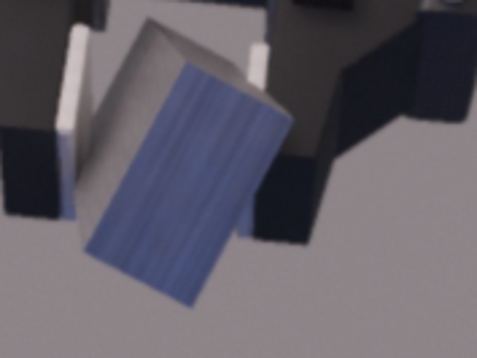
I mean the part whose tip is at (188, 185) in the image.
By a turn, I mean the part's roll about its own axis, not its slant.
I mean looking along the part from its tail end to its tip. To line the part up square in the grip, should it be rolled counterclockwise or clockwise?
Clockwise

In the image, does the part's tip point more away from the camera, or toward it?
Toward

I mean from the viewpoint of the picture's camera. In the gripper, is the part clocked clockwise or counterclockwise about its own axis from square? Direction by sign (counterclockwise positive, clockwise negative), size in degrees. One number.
-23
